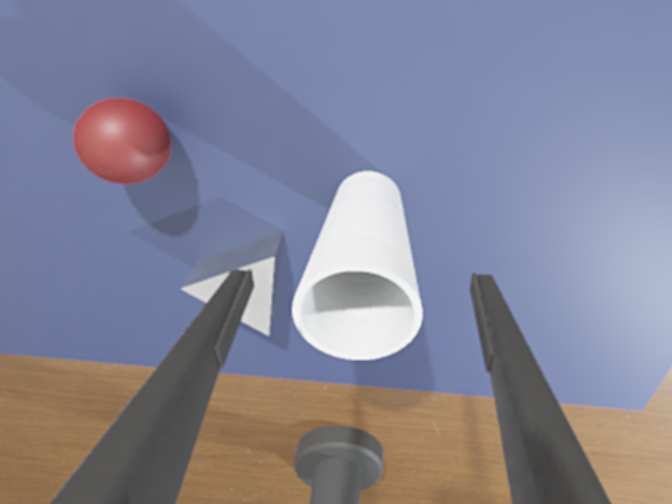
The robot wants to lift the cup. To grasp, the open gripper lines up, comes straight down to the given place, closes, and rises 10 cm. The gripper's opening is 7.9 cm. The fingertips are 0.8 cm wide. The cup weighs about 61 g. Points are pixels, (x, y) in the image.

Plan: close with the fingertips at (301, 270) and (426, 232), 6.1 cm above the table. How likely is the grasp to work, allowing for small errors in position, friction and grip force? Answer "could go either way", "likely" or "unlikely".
likely
